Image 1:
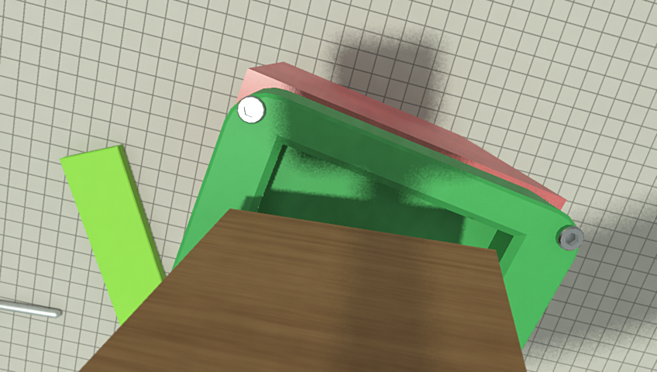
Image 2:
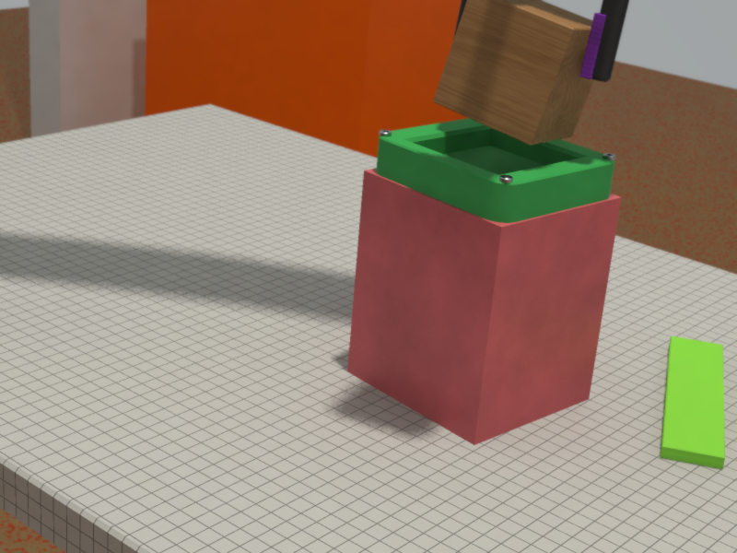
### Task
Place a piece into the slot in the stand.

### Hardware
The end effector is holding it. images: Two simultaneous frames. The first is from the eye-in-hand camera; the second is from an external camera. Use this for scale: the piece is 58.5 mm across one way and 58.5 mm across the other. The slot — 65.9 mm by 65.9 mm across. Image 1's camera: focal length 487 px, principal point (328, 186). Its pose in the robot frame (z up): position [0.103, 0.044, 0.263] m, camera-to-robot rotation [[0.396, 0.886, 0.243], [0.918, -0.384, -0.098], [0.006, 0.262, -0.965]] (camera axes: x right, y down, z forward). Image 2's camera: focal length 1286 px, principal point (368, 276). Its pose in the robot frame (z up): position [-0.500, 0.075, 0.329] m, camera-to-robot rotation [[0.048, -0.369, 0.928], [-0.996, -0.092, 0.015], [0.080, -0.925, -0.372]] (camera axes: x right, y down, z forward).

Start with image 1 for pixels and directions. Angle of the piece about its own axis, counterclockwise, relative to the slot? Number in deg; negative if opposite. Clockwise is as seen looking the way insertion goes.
17.2
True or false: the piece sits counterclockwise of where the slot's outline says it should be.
True.
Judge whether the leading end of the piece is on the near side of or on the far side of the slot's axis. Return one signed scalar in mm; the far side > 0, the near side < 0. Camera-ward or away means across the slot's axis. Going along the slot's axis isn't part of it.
0.3
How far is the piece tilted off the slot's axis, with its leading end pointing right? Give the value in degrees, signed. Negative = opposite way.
11.9
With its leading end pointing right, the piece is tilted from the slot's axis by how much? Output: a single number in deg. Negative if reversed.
11.9
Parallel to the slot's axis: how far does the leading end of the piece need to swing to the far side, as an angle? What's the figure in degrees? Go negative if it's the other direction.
5.4
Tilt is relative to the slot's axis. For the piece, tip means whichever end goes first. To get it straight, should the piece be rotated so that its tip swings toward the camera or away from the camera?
Away from the camera
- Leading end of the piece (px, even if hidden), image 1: (345, 334)
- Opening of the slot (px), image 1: (352, 301)
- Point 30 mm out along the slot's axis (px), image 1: (360, 370)
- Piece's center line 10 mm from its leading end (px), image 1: (338, 363)
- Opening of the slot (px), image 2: (495, 147)
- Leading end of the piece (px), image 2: (503, 120)
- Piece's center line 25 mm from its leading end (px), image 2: (519, 75)
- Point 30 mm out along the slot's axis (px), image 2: (502, 92)
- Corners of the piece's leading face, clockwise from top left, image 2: (434, 102), (480, 97), (570, 137), (529, 145)
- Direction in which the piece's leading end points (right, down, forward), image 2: [-0.30, 0.89, 0.34]
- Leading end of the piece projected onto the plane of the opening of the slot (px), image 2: (500, 148)
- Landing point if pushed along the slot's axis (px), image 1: (343, 302)
